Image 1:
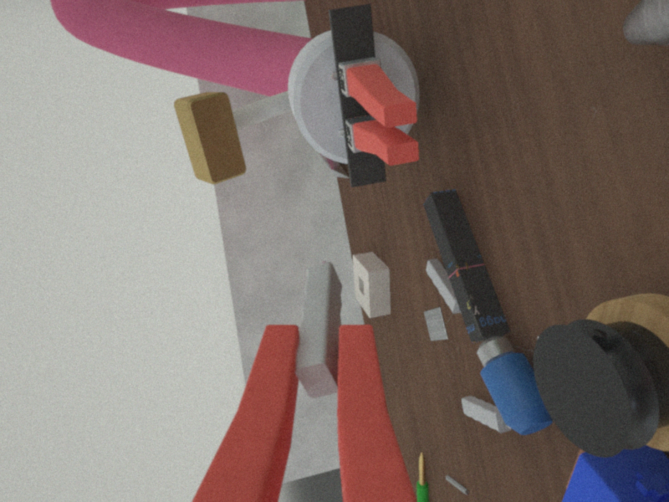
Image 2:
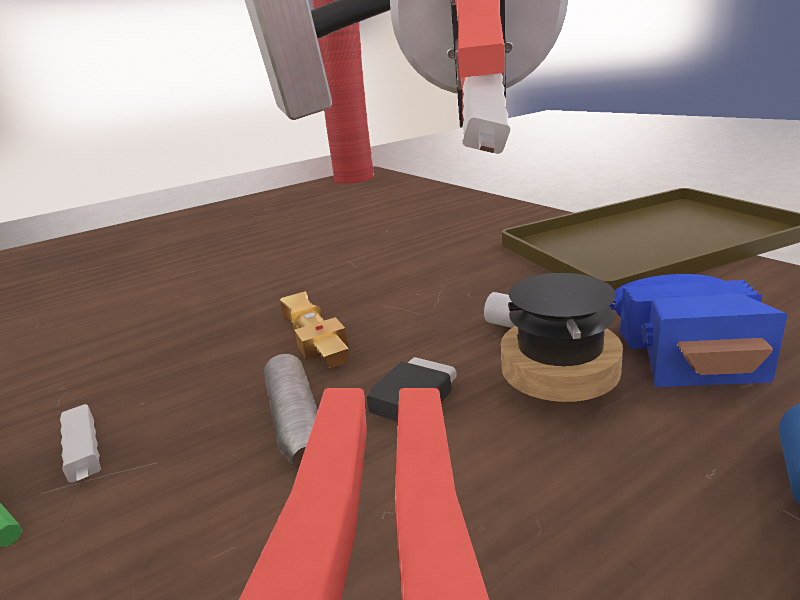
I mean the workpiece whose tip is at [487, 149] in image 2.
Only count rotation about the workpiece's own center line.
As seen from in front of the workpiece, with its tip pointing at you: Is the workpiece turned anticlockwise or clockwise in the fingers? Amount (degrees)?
Clockwise, 19 degrees
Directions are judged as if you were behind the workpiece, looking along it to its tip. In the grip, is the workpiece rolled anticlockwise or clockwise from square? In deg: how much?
Anticlockwise, 19 degrees
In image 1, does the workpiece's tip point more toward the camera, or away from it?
Away
